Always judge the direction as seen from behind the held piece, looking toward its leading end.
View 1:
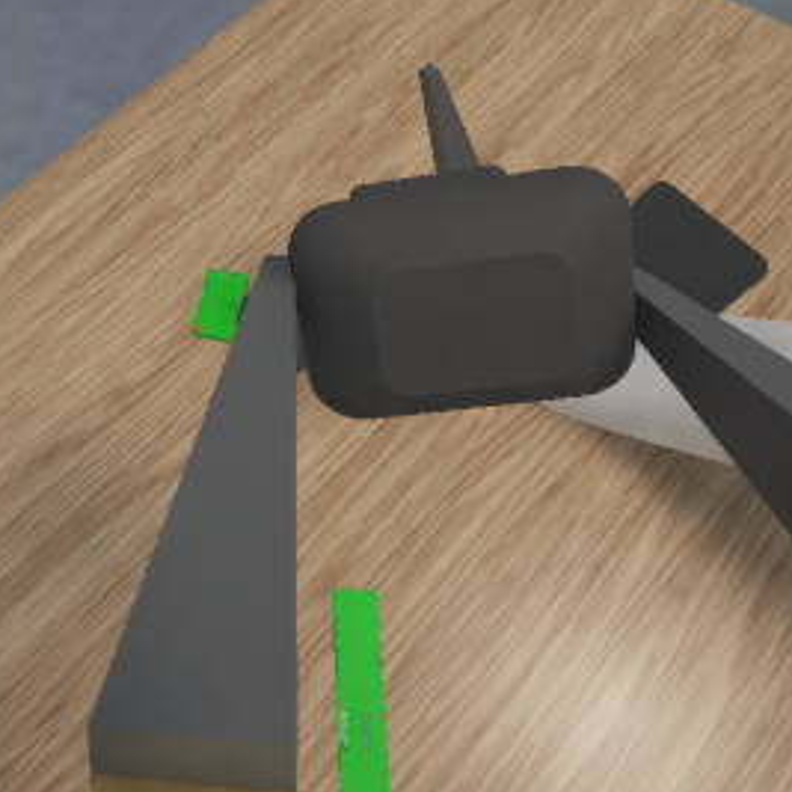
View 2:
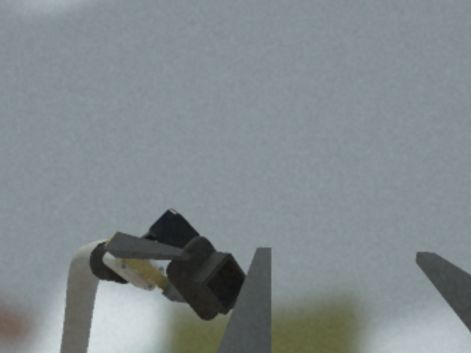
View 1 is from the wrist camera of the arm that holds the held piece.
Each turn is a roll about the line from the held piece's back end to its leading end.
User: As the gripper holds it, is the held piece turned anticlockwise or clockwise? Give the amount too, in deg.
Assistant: anticlockwise, 11°
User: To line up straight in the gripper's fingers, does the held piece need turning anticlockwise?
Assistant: no
